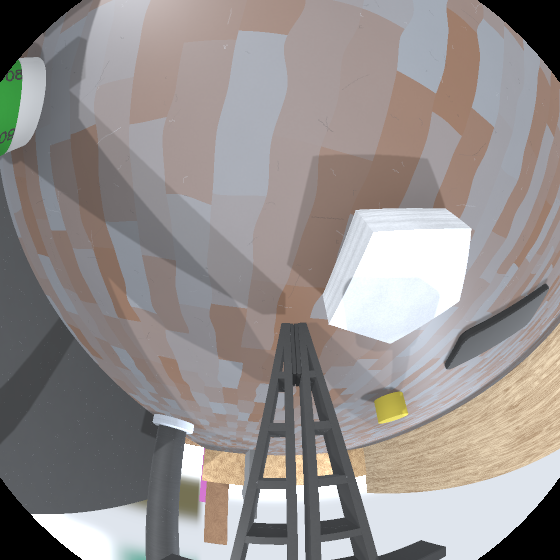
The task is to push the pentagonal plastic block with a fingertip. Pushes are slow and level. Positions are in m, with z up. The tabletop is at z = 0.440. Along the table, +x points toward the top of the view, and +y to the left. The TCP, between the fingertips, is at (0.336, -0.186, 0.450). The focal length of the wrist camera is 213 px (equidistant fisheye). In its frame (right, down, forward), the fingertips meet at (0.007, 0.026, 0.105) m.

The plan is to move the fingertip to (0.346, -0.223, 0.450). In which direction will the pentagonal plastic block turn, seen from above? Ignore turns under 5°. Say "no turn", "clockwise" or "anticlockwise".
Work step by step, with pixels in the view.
The push goes from (293, 332) to (367, 317).
In the view, it goes mostly right.
The center of mass is at (402, 280).
The push's line passes below the center of mass.
Pushing right, below the center of mass, turns it counterclockwise.
Answer: anticlockwise

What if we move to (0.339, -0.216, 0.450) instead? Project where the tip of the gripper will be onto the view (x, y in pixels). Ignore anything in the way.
(350, 325)

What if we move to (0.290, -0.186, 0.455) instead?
(290, 378)

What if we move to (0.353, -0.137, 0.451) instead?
(189, 309)
